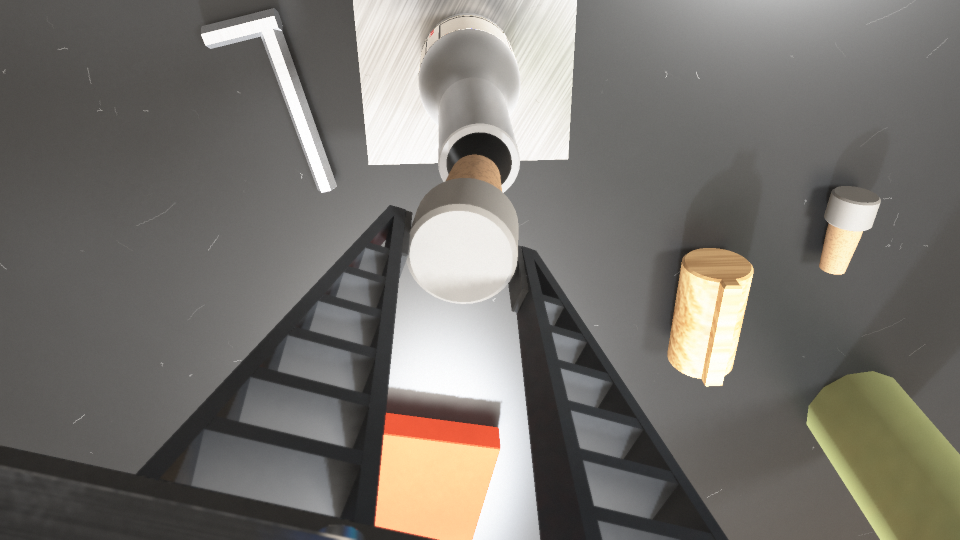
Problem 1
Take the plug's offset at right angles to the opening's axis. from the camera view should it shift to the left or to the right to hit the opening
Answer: to the right
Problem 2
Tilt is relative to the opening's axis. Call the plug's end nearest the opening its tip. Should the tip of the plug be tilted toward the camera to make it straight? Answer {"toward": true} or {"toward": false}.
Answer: {"toward": true}
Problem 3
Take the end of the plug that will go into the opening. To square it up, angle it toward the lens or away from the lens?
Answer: Toward the lens
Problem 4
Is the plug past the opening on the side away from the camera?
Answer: Yes
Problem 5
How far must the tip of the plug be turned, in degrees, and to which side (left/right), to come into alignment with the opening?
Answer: 6 degrees, left
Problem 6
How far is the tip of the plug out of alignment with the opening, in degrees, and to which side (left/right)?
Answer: 6 degrees, right
